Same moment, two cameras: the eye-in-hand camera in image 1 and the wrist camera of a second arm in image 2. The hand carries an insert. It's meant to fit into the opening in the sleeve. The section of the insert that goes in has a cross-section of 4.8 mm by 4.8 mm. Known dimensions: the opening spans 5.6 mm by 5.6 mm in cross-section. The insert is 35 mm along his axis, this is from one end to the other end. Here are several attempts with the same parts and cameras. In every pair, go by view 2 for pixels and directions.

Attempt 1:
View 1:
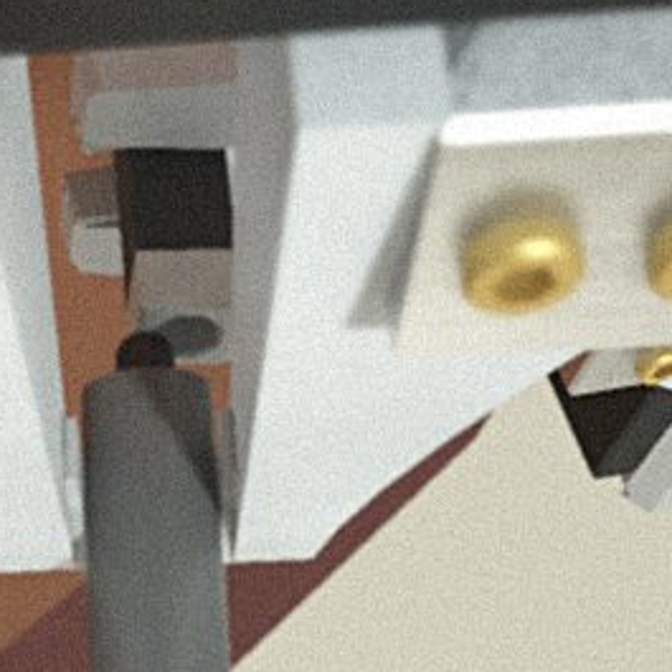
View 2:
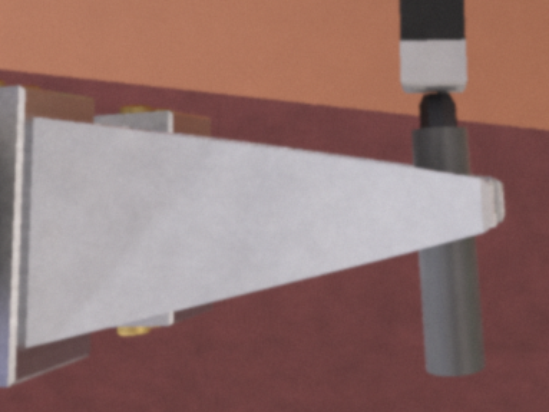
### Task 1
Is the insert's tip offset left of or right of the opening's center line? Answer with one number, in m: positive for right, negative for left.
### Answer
0.0003

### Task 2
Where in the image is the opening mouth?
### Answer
(434,89)

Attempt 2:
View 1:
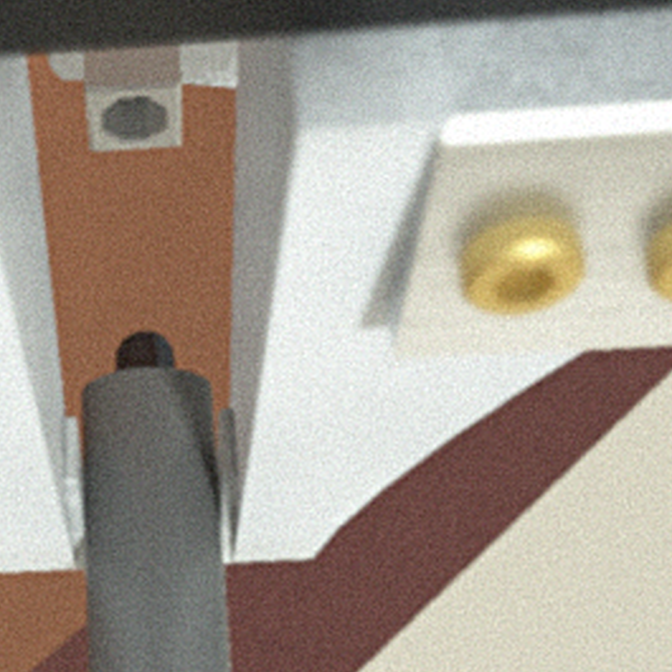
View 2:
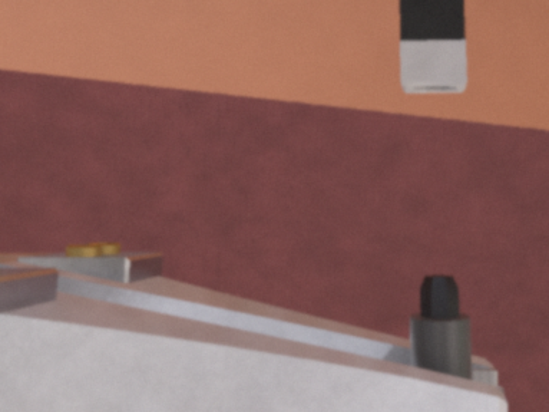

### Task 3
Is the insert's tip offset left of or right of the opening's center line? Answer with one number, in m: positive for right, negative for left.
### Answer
0.0000

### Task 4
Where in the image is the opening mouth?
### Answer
(434,89)

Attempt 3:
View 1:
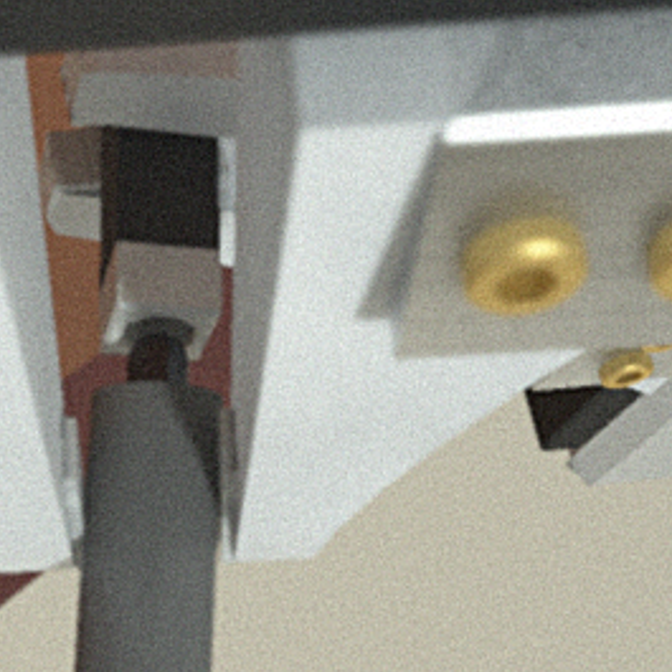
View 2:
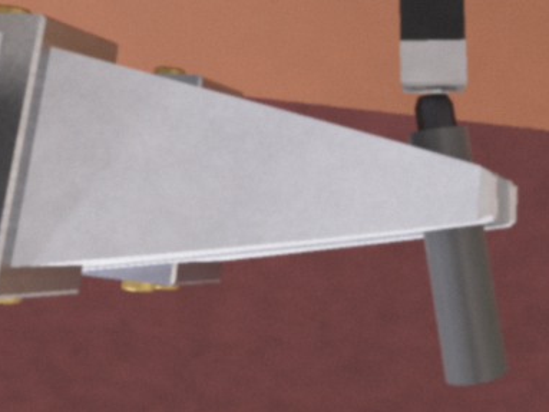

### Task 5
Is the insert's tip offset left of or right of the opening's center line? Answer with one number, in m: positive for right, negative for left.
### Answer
-0.0003

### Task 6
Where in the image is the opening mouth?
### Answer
(434,89)

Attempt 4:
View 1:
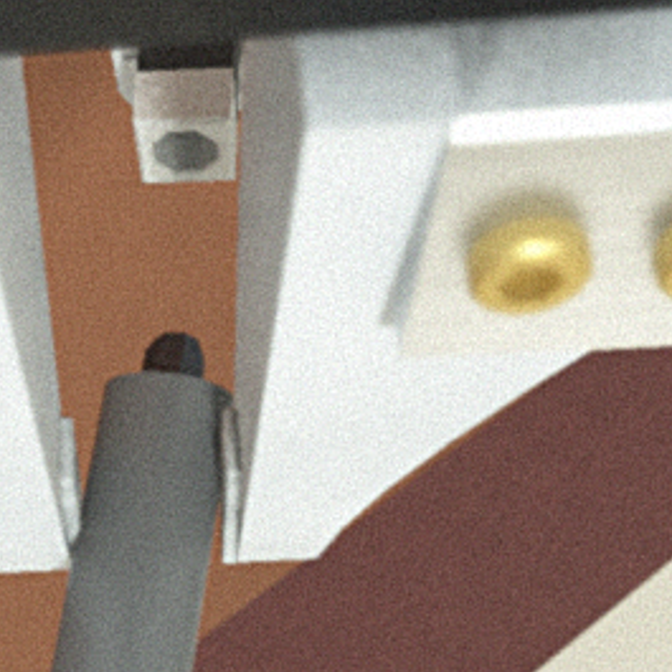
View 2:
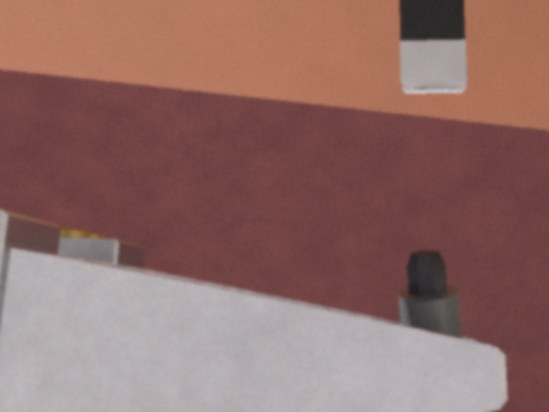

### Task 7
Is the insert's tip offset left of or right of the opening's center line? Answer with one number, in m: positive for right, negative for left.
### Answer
-0.0017

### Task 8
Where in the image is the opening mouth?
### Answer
(434,89)

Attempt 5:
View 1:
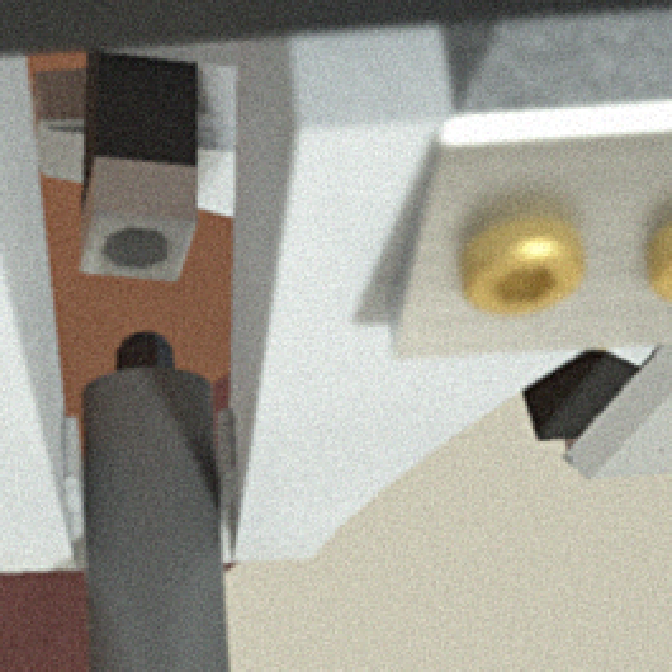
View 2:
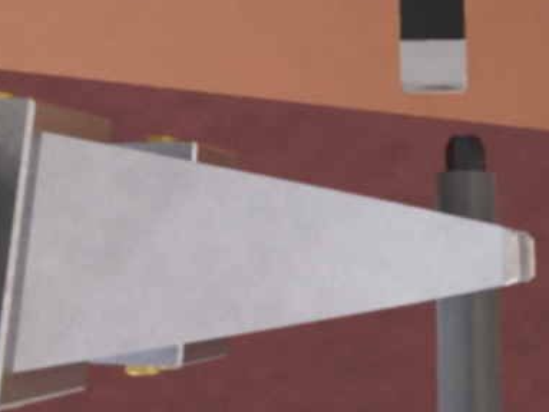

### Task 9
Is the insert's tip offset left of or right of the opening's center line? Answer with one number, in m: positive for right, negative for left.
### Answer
0.0039

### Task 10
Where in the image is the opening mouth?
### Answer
(434,89)
